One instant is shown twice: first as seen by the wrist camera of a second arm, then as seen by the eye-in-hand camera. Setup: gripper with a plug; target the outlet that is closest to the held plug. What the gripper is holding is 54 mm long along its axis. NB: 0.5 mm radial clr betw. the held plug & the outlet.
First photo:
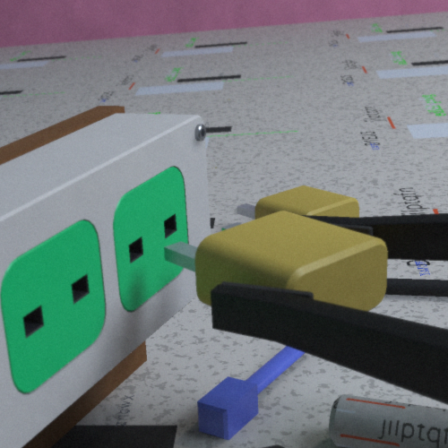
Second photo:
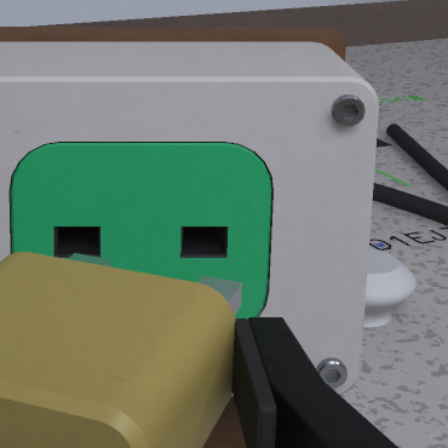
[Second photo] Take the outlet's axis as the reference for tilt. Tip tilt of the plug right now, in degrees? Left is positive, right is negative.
-24°

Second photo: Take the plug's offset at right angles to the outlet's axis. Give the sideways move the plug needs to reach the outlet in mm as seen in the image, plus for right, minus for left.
-1.8 mm
